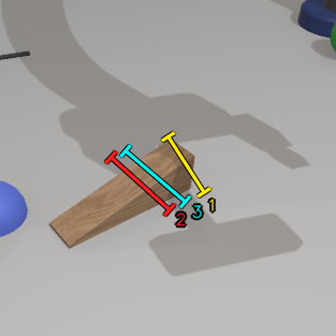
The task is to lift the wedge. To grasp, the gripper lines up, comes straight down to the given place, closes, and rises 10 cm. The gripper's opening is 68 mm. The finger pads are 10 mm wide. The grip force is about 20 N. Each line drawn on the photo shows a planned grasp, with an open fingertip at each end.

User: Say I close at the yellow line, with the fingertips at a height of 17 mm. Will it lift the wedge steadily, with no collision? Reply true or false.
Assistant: false
